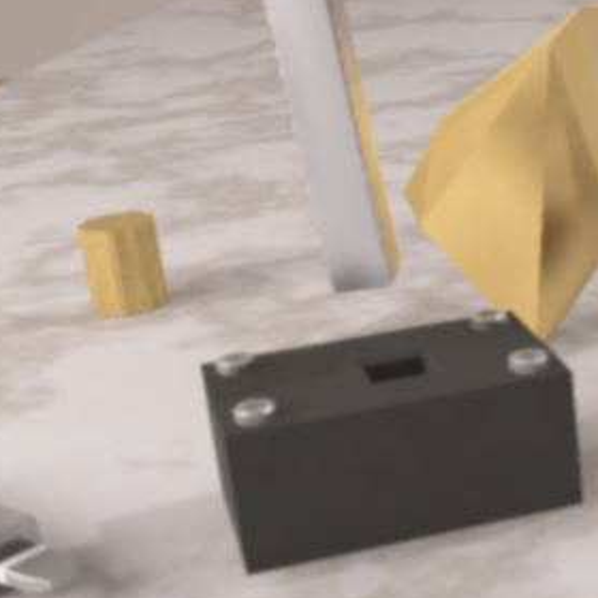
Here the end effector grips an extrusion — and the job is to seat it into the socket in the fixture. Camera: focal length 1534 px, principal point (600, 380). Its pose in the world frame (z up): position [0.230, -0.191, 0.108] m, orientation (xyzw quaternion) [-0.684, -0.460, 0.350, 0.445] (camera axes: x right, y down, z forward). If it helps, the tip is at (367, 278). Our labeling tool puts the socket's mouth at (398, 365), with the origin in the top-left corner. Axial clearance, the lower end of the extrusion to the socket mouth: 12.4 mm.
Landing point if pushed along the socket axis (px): (376, 348)

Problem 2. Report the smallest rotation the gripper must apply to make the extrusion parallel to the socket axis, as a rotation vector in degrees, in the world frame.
[-6, -4, 0]

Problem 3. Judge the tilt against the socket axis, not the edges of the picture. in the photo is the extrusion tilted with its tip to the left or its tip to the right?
right
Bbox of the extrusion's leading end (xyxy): [331, 263, 401, 293]
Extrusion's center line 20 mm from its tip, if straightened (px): (352, 159)

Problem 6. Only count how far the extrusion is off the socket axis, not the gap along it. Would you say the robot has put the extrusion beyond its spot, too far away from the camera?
Yes

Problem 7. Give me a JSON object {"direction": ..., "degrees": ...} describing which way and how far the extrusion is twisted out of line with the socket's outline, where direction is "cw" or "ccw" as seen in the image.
{"direction": "cw", "degrees": 23}
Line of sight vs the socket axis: 70°

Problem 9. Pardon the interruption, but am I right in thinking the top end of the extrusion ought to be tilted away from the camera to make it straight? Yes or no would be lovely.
Yes

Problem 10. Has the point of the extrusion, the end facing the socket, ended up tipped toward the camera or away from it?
Away from it

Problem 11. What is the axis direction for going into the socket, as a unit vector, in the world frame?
[0.00, 0.00, -1.00]
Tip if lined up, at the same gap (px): (389, 293)

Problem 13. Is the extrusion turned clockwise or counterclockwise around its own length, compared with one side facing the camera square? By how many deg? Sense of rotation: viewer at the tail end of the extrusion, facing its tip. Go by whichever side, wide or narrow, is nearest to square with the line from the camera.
15° clockwise
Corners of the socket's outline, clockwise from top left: (360, 361), (422, 350), (437, 370), (373, 381)
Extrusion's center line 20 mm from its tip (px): (341, 163)
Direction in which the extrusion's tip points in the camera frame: [0.14, 0.88, 0.45]
